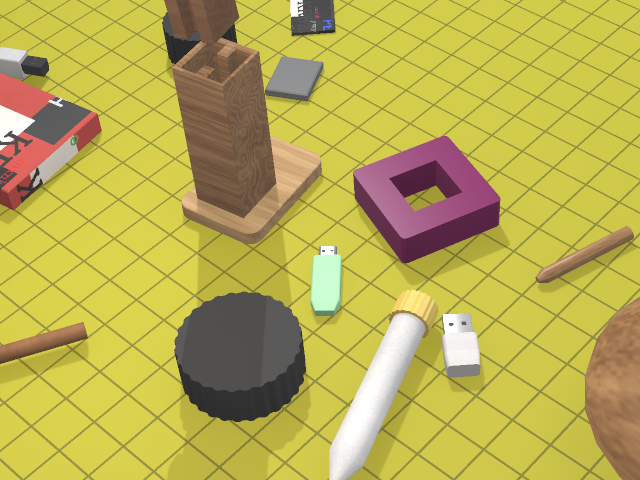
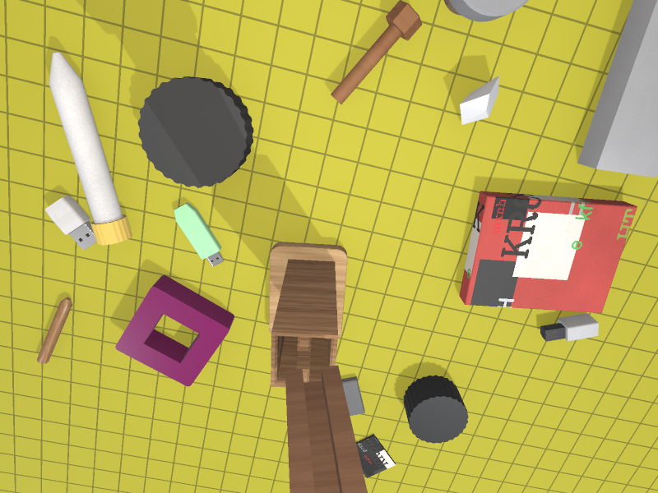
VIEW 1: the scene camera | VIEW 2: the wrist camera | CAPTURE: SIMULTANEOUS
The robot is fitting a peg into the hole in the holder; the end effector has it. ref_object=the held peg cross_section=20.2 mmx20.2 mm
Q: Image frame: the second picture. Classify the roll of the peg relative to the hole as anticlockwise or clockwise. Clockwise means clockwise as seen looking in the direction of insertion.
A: anticlockwise
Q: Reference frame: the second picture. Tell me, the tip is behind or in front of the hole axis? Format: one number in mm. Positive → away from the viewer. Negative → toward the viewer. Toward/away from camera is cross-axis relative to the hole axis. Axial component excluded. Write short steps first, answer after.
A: The second picture: tip at (312, 387), hole at (303, 361)
The first picture: tip at (207, 29), hole at (215, 59)
Let g be the gap along the axis, d the offset away from the second picture's camera, and s the offset to the right in the second picture
s ≈ 4.3 mm
In the second picture it looks 9.5 mm out along the axis: 0.58 g + 0.81 d - 0.02 s = 9.5
In the first picture it looks -1.2 mm across the axis (right is positive): 0.68 d - 0.73 s = -1.2
Solving: g = 12.5 mm, d = 2.9 mm
Answer: 2.9
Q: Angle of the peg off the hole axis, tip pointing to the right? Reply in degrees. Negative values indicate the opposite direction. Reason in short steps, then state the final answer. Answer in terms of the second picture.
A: Tip at (312, 387)
30 mm back along its center line: (320, 448)
If it were straight, that would be at (309, 448)
The difference has a component of 10.9 px to the right
At about 3.09 px/mm, that's 10.9 / 3.09 = 3.5 mm
Its tail end leans asin(3.5 / 30) = 7° that way, so its tip points to the left
Answer: -7
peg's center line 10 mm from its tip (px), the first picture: (202, 9)
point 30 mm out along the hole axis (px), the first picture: (206, 1)
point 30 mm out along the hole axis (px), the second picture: (298, 413)
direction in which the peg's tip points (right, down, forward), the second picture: [-0.13, -0.35, 0.93]
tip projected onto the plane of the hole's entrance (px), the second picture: (313, 368)
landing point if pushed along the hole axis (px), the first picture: (211, 52)
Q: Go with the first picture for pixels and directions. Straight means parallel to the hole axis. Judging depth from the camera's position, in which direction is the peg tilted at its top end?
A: Away from the camera's position
